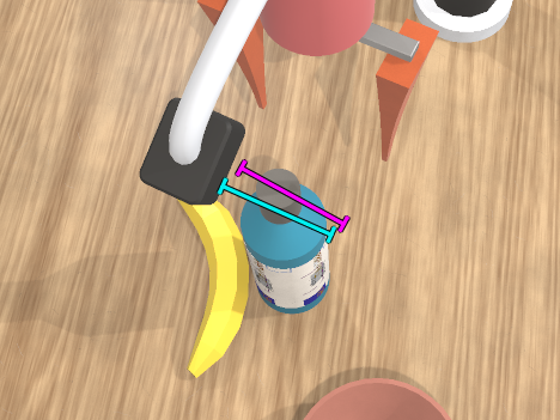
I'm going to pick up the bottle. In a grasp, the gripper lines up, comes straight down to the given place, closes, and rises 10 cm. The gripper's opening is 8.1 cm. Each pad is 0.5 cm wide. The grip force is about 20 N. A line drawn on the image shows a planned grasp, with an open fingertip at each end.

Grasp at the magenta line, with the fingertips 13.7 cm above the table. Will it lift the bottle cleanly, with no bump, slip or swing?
No.
